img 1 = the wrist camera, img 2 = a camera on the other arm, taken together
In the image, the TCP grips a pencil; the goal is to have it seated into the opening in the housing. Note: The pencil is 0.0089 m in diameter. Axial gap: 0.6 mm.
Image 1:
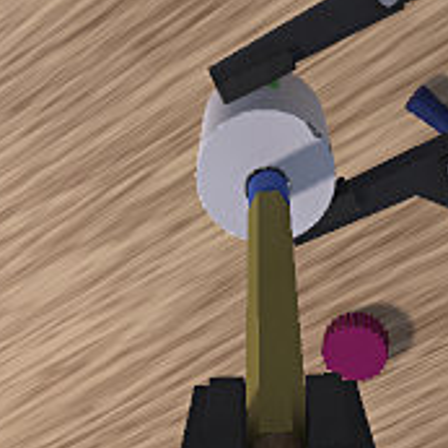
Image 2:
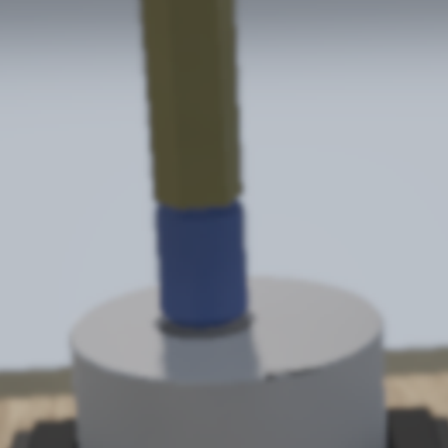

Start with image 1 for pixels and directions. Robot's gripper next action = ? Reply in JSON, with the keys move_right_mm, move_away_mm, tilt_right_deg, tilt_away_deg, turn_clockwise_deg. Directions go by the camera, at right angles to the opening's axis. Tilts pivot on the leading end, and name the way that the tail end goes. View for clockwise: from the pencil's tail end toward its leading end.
{"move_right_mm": -0.1, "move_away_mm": 0.1, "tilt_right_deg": 0, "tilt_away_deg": 0, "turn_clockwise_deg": 0}
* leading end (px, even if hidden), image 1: (268, 188)
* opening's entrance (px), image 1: (267, 188)
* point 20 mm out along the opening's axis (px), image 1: (269, 222)
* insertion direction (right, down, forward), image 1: [-0.05, -0.48, 0.88]
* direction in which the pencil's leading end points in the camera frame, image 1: [-0.05, -0.48, 0.88]
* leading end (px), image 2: (205, 316)
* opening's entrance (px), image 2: (204, 321)
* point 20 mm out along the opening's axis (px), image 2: (193, 122)
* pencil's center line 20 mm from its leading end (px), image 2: (194, 116)
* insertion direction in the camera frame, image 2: [0.04, 0.94, 0.33]
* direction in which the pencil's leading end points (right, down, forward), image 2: [0.04, 0.94, 0.33]
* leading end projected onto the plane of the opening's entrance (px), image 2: (205, 322)
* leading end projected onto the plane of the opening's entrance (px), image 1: (268, 187)
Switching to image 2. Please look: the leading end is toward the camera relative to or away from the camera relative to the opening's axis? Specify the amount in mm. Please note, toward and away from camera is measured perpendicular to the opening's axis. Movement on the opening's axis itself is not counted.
0.2 mm toward
